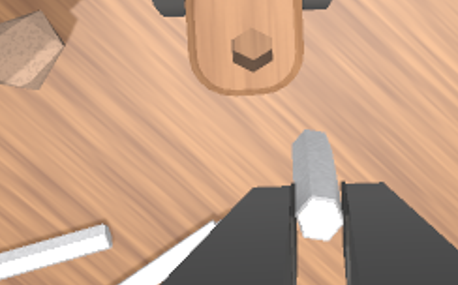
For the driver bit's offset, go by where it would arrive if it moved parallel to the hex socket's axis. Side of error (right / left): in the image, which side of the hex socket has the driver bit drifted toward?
Right

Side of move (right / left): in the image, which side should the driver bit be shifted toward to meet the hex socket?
Left

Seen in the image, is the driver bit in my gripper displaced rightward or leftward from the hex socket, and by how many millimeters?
Rightward, 9.7 mm

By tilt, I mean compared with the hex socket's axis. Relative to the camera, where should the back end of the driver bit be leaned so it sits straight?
Away from the camera

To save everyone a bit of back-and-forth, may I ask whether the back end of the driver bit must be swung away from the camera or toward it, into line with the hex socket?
Away

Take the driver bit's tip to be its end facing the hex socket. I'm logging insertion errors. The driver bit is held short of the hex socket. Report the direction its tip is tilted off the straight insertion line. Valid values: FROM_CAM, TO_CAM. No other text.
FROM_CAM

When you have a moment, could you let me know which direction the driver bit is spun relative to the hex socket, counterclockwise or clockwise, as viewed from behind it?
Counterclockwise

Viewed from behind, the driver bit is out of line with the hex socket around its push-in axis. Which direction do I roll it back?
Clockwise

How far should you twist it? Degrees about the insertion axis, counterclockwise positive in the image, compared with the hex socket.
-17.4

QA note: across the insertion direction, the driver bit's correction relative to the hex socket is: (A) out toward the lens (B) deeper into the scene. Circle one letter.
A

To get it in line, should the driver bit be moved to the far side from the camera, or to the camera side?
To the camera side, 19.8 mm.

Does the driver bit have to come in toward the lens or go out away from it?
in
